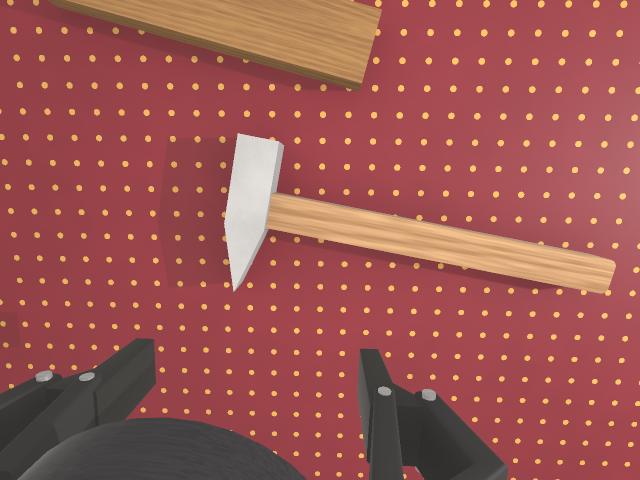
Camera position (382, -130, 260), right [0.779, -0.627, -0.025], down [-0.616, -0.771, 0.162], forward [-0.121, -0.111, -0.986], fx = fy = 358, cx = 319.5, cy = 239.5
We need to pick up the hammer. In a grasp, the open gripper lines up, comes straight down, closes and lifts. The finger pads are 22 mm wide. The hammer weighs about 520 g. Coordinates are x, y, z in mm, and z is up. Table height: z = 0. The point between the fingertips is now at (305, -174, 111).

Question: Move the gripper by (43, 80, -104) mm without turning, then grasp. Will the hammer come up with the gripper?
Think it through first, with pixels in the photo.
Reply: Open fingertips: (193, 168) and (324, 172)
Their height above the table: 7 mm
Way in: clear.
The fingers overlap it by 20 mm from their tips.
Width at the pads: 29 mm
Once gripped, the pads press on it head-on.
Weight: about 520 g
Center of mass: (276, 206), 28 mm horizontally from the middle of where it's gripped
The pads can hold that.
Answer: Yes.

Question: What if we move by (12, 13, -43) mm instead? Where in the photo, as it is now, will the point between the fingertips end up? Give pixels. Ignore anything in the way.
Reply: (272, 297)

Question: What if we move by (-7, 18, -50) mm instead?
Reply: (244, 308)

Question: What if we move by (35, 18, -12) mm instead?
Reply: (292, 282)

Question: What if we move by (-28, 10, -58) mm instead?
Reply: (229, 332)
